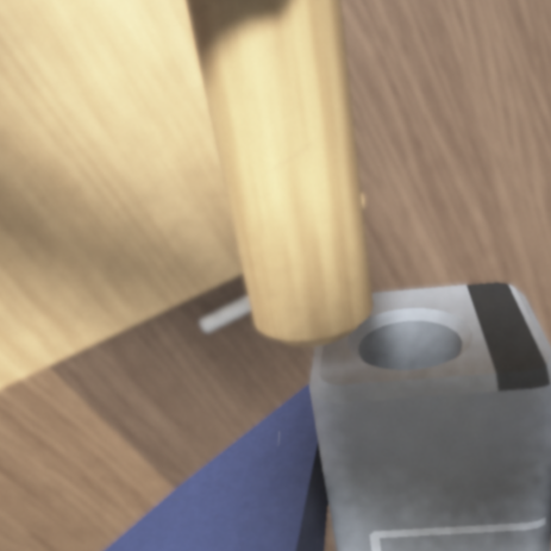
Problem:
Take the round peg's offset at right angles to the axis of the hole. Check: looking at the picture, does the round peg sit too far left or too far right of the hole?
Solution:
Too far left

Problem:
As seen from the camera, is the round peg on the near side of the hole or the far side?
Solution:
near

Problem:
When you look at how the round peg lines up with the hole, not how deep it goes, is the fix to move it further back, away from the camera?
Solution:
Yes
